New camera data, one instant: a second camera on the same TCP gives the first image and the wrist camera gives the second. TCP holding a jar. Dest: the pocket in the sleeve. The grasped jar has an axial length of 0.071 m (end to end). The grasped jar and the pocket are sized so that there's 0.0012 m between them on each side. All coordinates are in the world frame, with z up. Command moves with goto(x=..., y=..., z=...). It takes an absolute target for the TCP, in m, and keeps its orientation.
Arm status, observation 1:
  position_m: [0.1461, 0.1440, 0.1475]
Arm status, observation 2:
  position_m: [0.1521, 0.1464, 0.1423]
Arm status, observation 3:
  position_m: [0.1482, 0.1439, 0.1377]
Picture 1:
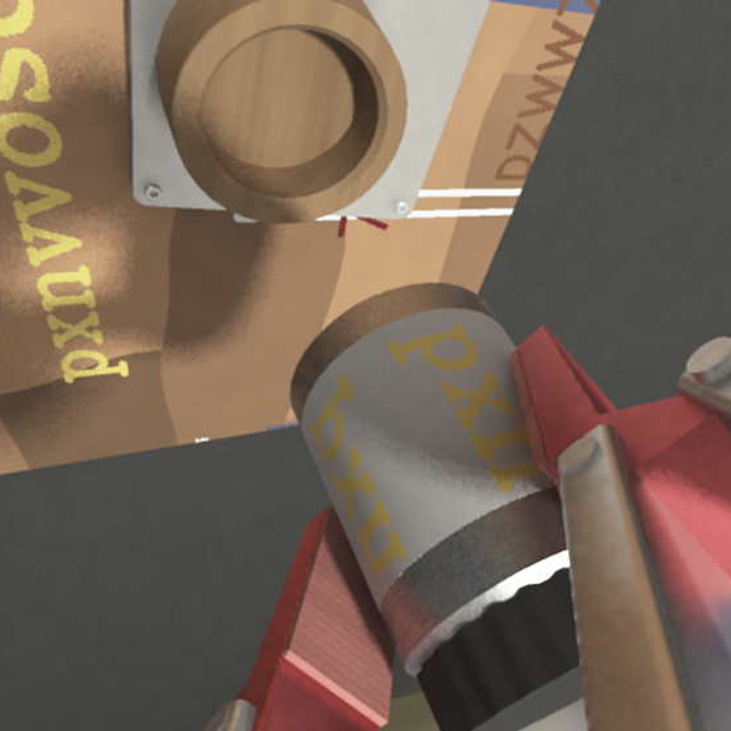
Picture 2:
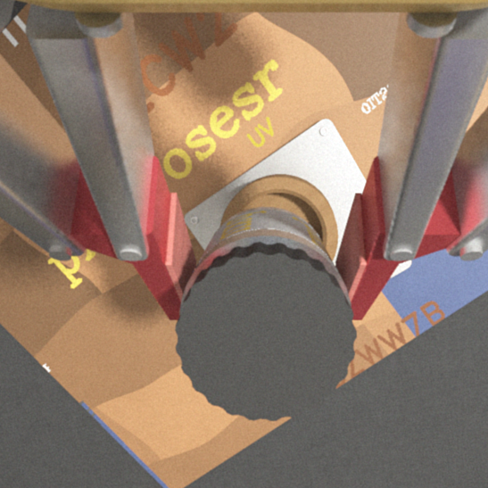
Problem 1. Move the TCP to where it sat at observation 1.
goto(x=0.1461, y=0.1440, z=0.1475)
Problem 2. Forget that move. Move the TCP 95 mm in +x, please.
goto(x=0.2432, y=0.1439, z=0.1377)
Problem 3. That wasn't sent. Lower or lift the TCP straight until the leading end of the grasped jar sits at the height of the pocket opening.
goto(x=0.1482, y=0.1439, z=0.0529)
